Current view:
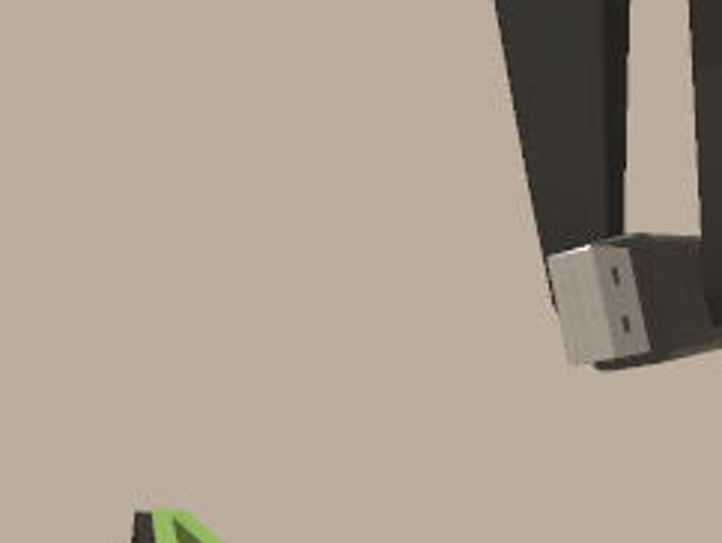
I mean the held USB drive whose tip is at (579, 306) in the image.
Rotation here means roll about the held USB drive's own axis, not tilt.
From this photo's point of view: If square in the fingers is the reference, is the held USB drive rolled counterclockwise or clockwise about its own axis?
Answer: counterclockwise

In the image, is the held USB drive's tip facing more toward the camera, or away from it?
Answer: toward

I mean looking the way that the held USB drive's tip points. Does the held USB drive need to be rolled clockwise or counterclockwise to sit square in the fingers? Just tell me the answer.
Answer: counterclockwise
